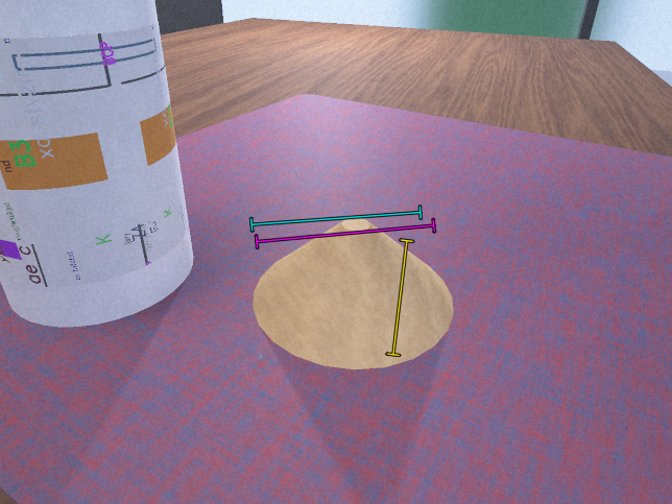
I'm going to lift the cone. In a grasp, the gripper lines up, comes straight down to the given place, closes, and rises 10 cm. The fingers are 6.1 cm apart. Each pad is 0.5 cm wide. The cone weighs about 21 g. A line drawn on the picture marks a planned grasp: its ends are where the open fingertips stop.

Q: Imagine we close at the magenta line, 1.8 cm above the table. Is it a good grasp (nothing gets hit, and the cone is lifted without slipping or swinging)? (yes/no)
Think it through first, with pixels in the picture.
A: Open fingertips: (256, 241) and (433, 225)
Way in: clear.
The fingers overlap it by 0.6 cm from their tips.
They meet a corner or a slope.
That's too steep for friction to hold.
Answer: no
